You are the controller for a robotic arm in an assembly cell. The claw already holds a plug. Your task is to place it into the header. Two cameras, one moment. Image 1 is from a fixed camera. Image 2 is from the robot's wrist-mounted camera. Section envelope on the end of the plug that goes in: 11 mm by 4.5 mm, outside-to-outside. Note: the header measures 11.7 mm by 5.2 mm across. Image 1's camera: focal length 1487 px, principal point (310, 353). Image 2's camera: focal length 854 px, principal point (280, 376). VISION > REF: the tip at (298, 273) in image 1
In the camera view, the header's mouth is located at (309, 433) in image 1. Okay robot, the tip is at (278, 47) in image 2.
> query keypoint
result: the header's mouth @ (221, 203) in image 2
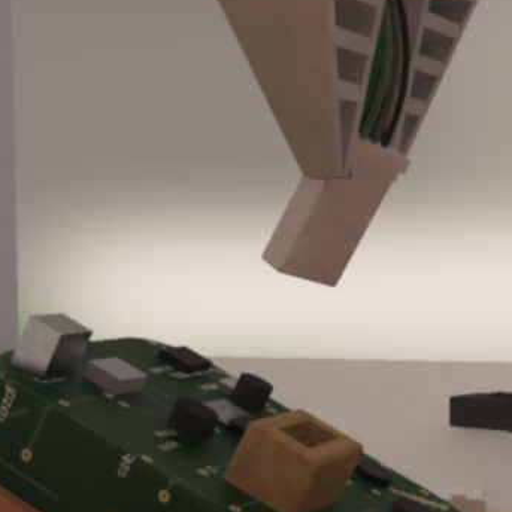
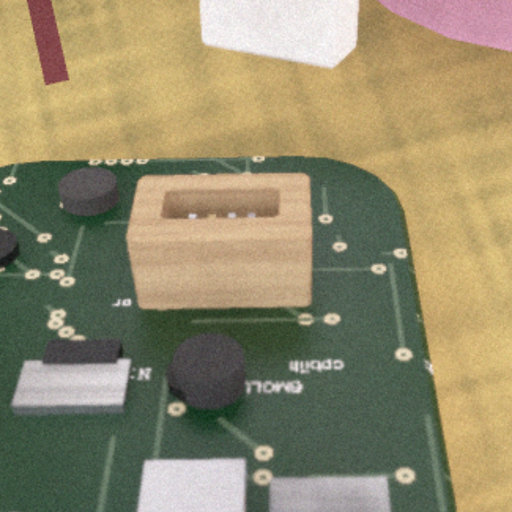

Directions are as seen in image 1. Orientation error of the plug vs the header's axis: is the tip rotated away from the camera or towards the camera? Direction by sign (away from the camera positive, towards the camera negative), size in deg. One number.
+2.0
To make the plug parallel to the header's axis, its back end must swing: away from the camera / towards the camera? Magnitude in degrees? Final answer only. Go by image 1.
2.0° away
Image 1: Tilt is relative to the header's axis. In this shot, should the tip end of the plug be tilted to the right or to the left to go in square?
It should be tilted to the right.
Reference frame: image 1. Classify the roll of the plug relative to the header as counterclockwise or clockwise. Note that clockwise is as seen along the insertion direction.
clockwise
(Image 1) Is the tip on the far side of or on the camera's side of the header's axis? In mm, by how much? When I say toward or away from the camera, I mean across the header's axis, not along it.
3.1 mm to the camera's side
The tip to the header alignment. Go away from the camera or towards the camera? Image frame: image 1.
away
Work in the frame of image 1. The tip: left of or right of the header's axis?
left
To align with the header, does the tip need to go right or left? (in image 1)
right
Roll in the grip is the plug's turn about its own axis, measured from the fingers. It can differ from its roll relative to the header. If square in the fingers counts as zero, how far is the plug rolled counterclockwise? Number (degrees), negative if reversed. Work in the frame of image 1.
-25.3
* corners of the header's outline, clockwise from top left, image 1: (277, 428), (309, 419), (340, 437), (309, 447)
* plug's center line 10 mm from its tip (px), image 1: (333, 206)
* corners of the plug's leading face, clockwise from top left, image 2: (200, 45), (228, 26), (357, 48), (334, 70)
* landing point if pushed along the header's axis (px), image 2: (283, 258)
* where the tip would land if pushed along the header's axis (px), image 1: (235, 405)
